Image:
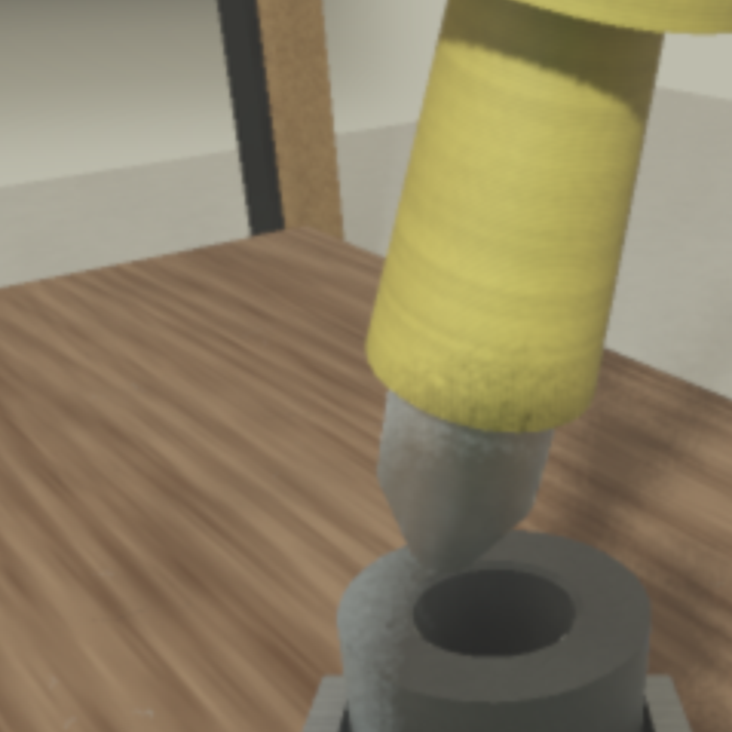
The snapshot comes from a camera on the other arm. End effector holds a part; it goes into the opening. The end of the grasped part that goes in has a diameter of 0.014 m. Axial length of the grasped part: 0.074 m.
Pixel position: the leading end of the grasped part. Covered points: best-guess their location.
(442, 551)

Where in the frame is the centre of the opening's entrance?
(494, 605)

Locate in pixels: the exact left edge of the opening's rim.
(412, 608)

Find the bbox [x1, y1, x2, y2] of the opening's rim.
[412, 563, 575, 653]

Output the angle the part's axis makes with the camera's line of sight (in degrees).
51

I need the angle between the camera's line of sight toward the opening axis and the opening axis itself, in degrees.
57

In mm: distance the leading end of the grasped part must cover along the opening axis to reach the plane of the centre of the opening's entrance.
7.2 mm

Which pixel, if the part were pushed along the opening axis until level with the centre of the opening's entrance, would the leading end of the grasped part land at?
(445, 616)

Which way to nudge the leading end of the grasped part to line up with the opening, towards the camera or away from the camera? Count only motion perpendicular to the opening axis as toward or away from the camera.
away

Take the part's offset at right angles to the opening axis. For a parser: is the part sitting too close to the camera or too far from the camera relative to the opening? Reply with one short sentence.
It is too close to the camera.

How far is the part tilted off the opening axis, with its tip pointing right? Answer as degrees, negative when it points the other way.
-12

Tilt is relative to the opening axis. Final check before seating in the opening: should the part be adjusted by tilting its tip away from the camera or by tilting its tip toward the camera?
It should be adjusted by tilting its tip 10° toward the camera.

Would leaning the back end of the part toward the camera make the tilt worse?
Yes
